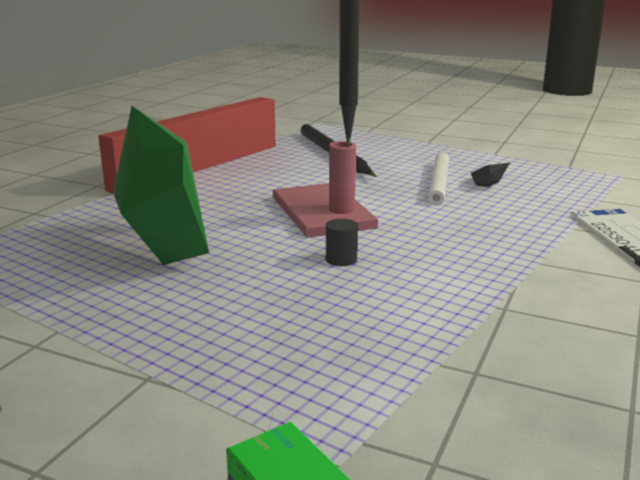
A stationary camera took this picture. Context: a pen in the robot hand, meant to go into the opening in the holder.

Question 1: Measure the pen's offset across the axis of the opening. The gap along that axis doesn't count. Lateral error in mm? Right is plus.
3.2 mm

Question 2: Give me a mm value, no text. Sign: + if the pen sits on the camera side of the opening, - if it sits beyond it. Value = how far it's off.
6.5

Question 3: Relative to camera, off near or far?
Near

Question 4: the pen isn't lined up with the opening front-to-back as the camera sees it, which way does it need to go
back, away from the camera
